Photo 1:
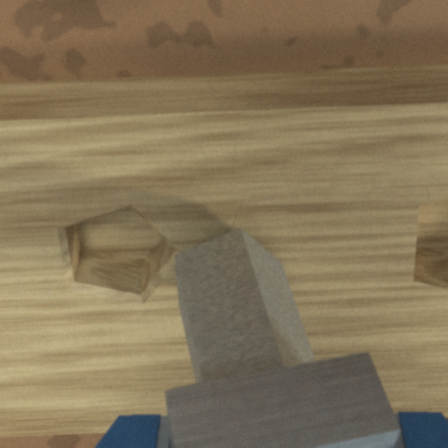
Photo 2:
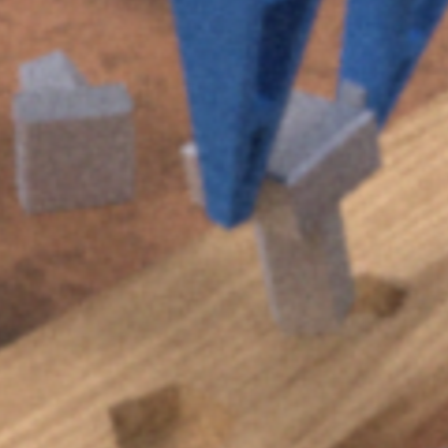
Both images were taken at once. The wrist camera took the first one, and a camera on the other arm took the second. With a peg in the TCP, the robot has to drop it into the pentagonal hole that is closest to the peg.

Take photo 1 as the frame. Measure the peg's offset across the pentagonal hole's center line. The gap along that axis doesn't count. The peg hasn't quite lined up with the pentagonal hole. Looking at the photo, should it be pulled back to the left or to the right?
It should be pulled back to the left.

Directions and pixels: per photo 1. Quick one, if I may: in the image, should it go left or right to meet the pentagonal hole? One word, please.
left

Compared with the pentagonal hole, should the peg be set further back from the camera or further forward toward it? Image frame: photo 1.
Further back

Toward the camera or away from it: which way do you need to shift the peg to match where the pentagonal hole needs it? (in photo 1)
Away

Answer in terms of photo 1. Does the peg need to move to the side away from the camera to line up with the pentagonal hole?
Yes

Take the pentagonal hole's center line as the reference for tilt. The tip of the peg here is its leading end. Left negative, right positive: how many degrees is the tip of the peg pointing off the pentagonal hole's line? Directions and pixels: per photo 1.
-10.9°

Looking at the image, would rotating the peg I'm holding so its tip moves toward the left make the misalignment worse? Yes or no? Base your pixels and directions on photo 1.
Yes

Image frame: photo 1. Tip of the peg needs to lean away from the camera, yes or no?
Yes
